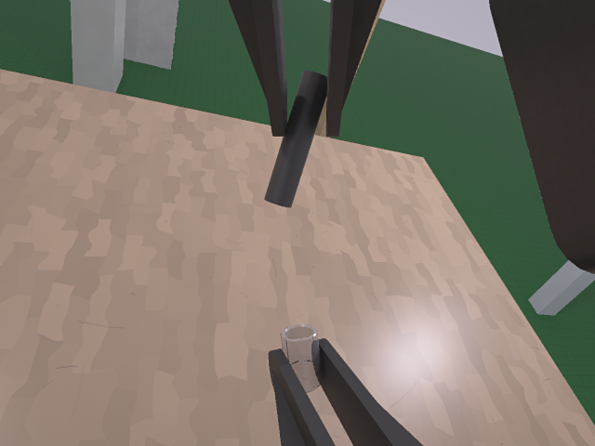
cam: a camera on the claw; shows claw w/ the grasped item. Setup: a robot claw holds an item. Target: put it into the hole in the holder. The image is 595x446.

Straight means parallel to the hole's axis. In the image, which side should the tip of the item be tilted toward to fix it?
Right
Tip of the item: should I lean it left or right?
Right.
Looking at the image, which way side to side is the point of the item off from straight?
Left
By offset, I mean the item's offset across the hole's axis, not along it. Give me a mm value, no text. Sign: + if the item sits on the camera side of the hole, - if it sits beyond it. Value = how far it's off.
-2.4
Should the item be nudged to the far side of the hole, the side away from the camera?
No
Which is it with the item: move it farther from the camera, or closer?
Move it closer to the camera, 2.4 mm.
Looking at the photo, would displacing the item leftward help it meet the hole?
No
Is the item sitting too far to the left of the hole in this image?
Yes
